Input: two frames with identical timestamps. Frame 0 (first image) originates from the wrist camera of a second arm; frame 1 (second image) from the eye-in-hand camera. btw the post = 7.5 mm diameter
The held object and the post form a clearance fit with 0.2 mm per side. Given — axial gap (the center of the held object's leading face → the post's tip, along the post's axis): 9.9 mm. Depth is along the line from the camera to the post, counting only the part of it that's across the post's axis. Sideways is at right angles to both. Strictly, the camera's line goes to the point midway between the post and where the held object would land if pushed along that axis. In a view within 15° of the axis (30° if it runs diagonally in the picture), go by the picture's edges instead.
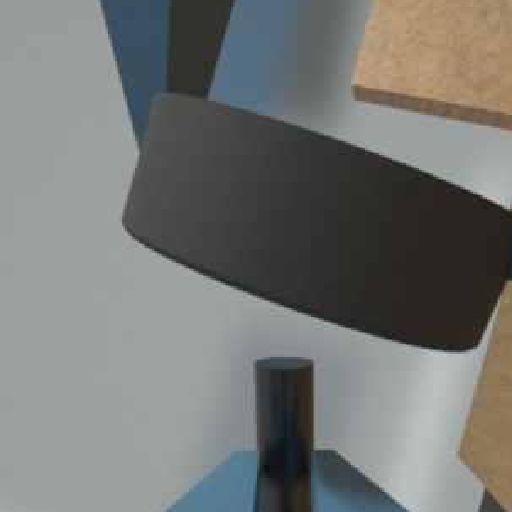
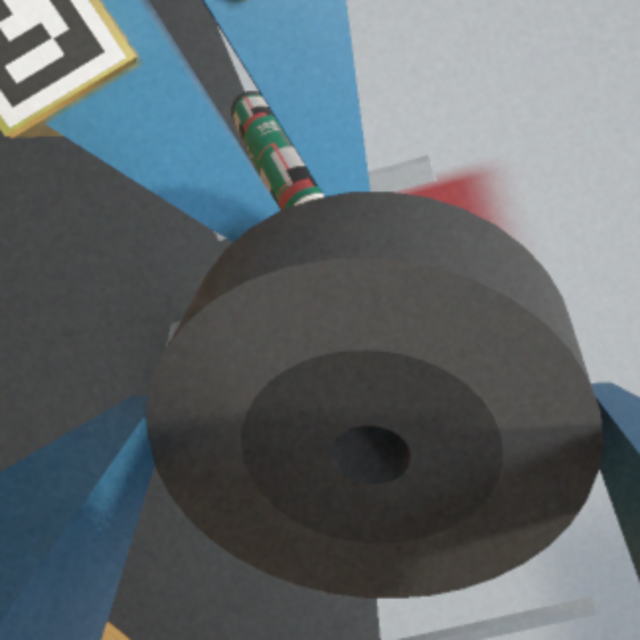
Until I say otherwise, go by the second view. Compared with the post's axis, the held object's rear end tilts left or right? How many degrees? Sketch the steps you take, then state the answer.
Leading end at (379, 363)
10 mm back along its center line: (373, 424)
If it were straight, that would be at (406, 413)
The difference has a component of 33.5 px left
At about 9.79 px/mm, that's 33.5 / 9.79 = 3.4 mm
Its rear end leans asin(3.4 / 10) = 20° that way, so its leading end points right
=> 20° left
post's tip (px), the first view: (284, 362)
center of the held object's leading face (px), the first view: (299, 283)
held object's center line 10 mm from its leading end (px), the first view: (327, 203)
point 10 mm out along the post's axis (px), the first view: (283, 282)
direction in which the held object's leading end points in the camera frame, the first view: [-0.33, 0.92, 0.23]
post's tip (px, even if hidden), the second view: (372, 317)
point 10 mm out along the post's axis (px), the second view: (395, 356)
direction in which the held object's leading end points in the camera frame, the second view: [0.06, -0.49, 0.87]
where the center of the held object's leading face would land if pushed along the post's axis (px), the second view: (358, 324)
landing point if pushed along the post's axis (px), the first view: (299, 362)
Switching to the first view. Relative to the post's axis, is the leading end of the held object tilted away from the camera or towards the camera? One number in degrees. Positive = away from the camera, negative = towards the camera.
3
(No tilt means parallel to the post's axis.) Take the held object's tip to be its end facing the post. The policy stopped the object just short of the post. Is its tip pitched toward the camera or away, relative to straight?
Its tip is pitched away from the camera.
